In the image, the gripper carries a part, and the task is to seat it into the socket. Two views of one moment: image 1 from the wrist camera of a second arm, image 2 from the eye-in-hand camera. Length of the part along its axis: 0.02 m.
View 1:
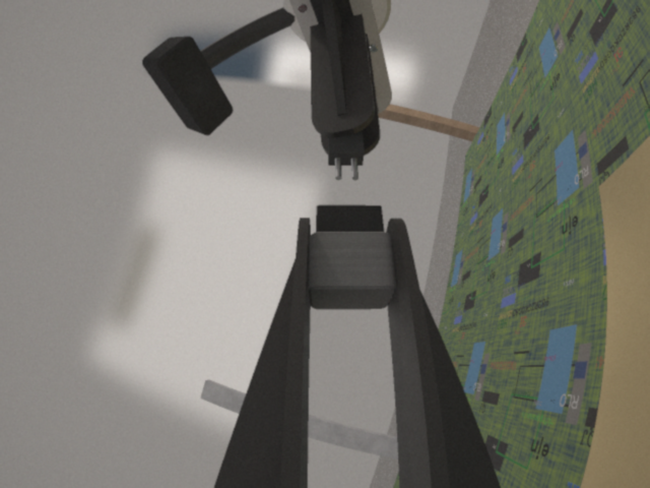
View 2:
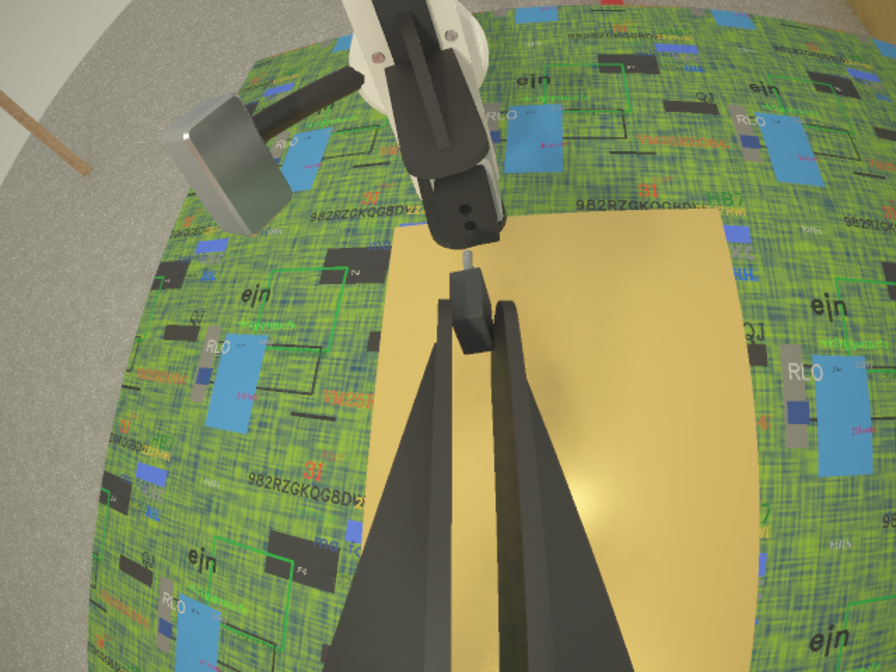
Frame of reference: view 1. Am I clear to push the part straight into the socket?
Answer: Yes. It's lined up and straight, so slide it straight in.
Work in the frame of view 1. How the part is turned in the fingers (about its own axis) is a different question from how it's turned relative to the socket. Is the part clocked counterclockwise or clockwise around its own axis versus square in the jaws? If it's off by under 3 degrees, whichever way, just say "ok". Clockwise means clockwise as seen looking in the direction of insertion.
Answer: counterclockwise
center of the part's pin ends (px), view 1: (347, 178)
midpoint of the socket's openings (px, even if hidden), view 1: (348, 218)
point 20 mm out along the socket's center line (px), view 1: (345, 165)
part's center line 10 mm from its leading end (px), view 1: (345, 154)
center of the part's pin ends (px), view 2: (470, 261)
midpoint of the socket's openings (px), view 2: (468, 218)
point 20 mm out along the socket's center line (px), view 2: (470, 278)
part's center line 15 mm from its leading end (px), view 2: (472, 315)
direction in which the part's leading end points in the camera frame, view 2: [0.00, -0.79, 0.62]
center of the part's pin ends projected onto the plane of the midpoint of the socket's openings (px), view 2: (468, 219)
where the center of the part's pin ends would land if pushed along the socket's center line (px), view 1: (349, 218)
